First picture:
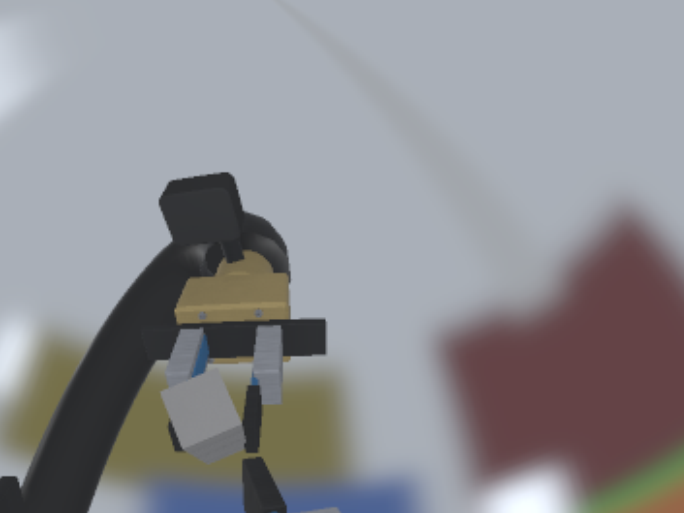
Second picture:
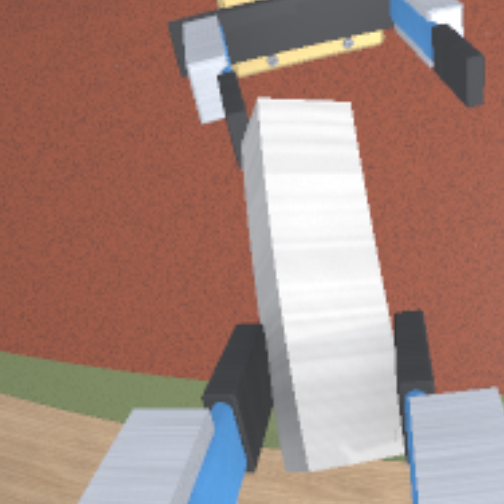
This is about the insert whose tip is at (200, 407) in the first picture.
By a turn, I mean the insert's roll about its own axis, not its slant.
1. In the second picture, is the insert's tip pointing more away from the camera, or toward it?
away
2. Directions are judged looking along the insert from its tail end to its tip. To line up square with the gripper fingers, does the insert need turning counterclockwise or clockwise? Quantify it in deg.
24 degrees counterclockwise
